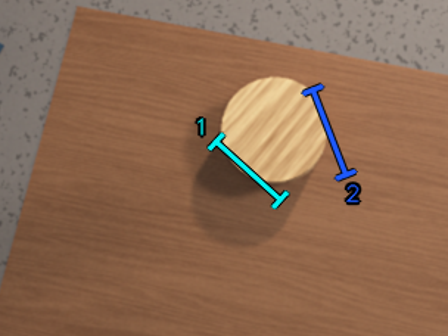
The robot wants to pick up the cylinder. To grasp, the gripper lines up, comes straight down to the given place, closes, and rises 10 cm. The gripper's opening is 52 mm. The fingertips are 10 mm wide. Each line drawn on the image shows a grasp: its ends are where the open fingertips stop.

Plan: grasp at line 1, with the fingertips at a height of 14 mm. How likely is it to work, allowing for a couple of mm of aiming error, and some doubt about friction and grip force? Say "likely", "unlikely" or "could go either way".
unlikely
